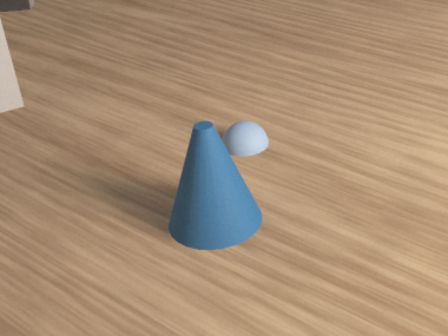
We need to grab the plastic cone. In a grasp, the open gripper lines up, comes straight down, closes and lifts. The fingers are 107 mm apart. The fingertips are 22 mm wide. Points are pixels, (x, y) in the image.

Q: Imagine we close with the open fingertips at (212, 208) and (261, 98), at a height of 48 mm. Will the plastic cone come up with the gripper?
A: No.
